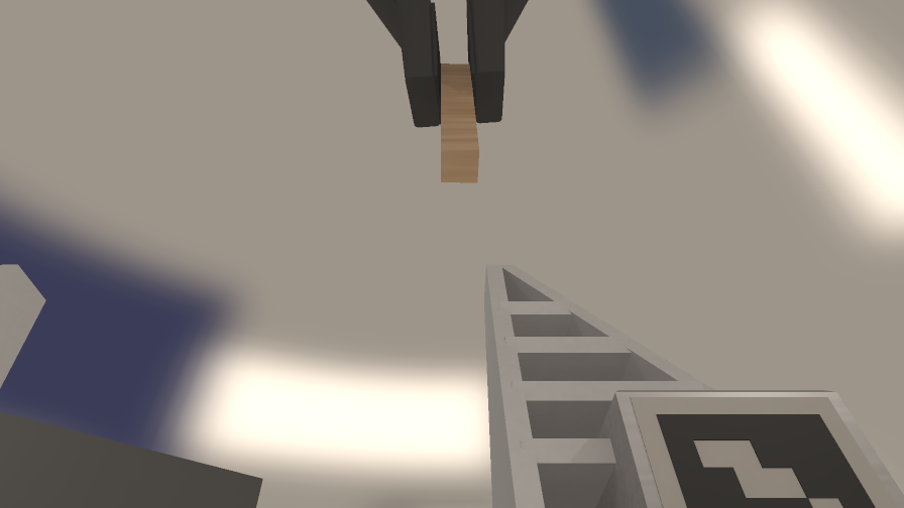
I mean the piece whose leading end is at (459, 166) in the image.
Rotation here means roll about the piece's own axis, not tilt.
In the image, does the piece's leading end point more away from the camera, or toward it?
Toward
